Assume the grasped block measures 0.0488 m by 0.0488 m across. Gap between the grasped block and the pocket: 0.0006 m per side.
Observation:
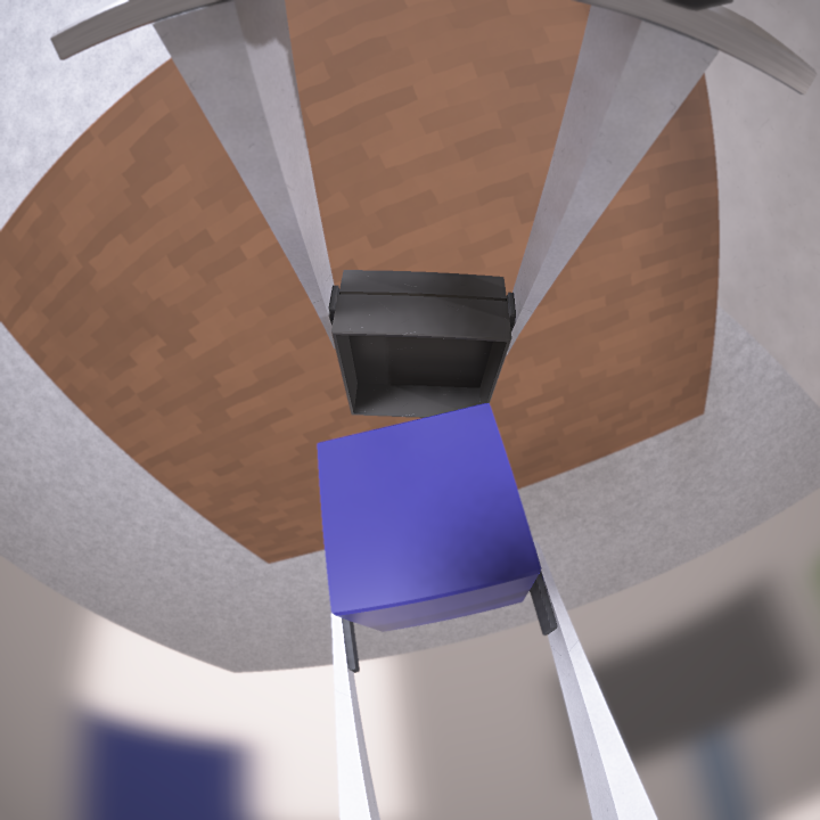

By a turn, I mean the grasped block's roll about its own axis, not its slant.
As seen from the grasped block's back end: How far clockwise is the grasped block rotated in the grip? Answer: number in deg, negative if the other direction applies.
-10
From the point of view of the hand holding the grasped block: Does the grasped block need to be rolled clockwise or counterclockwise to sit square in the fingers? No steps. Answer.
Clockwise
